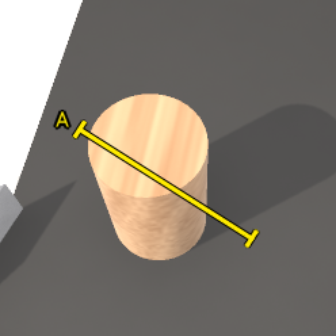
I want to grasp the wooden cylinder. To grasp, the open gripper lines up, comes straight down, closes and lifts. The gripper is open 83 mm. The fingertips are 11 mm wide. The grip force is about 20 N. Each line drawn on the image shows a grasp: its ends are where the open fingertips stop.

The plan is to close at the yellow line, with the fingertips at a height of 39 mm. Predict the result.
It's held firmly, and lifts cleanly.
